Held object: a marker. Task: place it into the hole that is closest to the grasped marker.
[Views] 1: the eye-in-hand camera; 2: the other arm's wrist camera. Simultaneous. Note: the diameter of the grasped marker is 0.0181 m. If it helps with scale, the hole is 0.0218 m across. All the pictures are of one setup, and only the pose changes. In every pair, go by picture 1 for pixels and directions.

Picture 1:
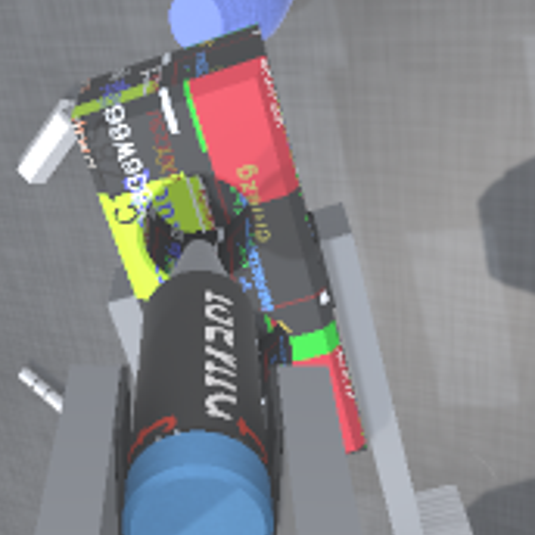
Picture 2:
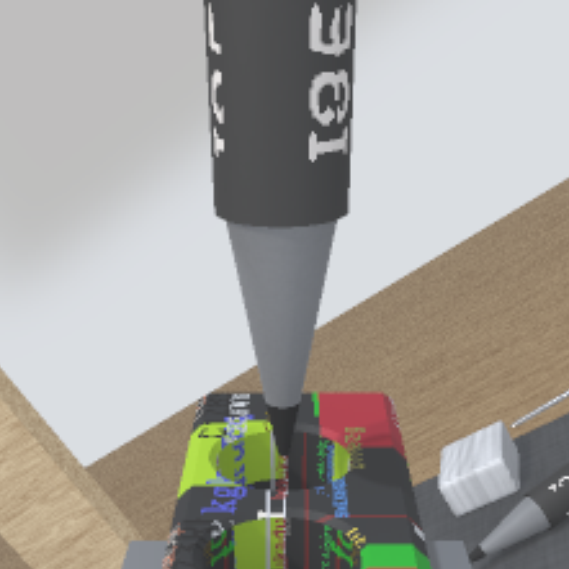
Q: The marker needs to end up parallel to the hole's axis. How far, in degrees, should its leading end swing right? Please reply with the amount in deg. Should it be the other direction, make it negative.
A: 0.0

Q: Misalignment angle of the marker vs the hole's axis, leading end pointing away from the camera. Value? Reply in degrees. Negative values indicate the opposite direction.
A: 0.0

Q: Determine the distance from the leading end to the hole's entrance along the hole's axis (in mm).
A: 0.2 mm

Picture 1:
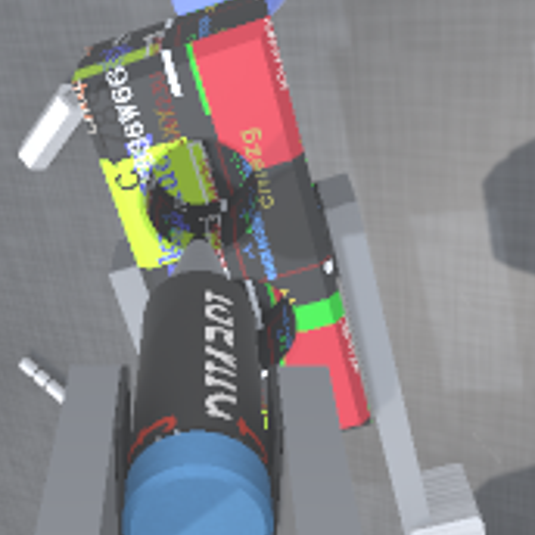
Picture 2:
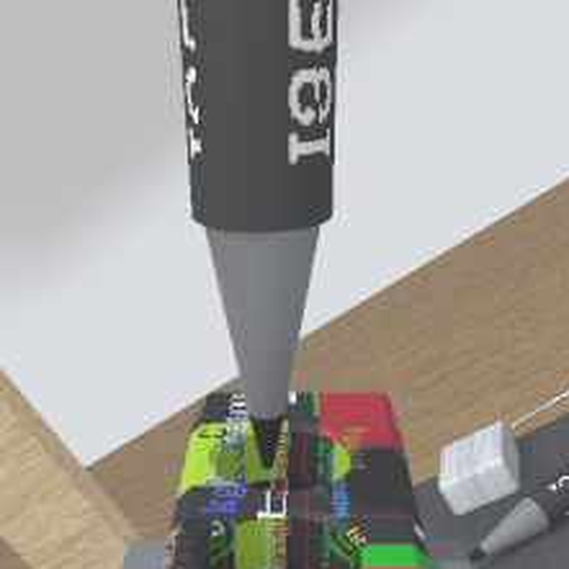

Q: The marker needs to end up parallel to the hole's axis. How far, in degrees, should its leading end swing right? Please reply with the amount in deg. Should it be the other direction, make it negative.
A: 0.0

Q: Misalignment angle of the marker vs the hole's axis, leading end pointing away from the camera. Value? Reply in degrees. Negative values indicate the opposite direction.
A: -0.2

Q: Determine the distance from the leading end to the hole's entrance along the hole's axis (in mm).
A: 1.0 mm
